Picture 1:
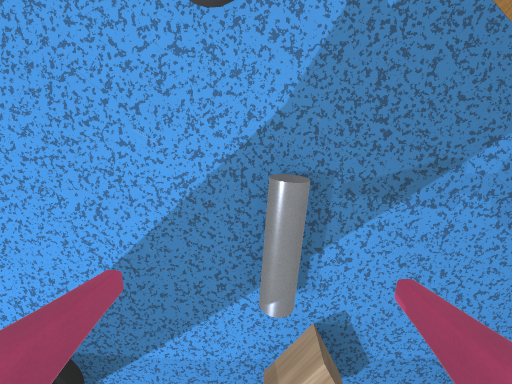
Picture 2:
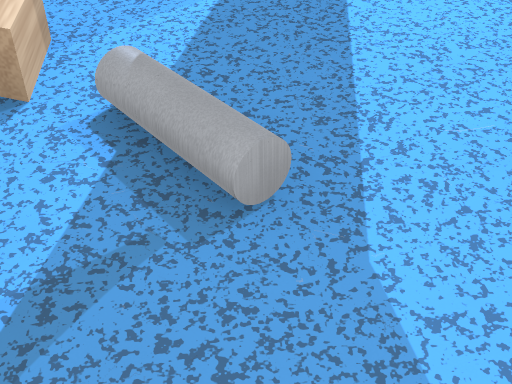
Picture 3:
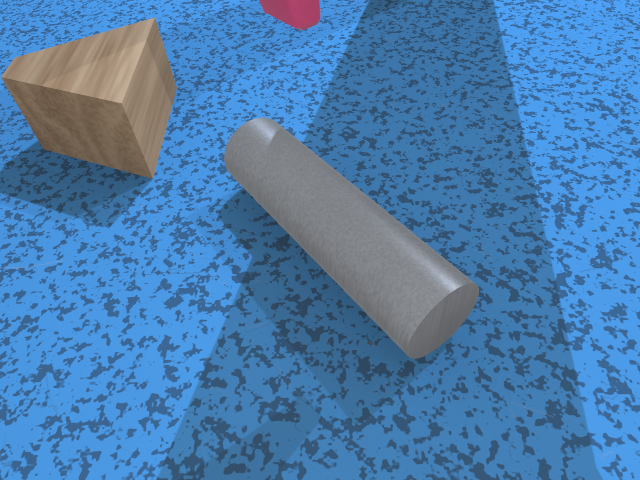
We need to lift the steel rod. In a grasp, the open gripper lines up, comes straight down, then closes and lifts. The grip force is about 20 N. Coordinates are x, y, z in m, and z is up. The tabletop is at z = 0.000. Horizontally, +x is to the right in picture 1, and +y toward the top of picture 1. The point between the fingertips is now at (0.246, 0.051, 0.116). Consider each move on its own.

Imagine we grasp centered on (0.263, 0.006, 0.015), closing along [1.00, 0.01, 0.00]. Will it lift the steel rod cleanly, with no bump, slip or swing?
Yes.

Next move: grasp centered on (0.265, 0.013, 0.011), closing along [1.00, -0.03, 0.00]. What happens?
It's held firmly, and lifts cleanly.

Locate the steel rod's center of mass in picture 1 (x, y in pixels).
(282, 246)
